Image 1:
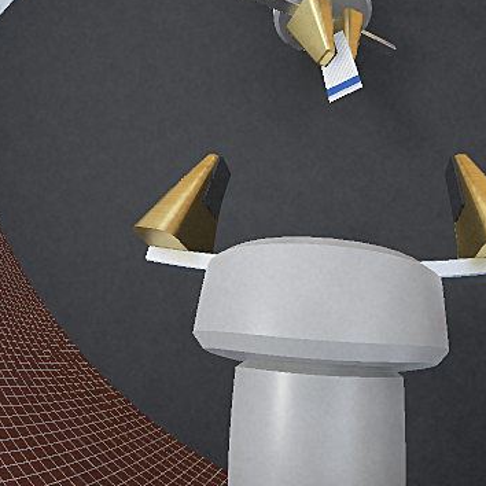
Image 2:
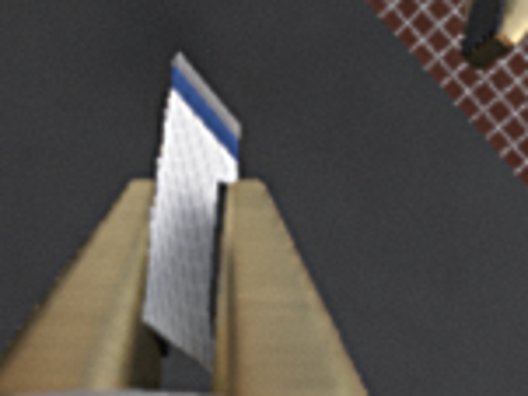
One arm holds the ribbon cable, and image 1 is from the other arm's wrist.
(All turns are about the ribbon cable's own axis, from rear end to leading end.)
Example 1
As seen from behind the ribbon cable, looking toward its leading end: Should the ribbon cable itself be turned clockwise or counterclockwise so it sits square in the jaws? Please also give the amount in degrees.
30° clockwise
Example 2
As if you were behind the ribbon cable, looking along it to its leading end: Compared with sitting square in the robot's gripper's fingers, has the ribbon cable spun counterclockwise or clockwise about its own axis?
counterclockwise
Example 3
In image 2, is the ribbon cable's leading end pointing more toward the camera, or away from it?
away
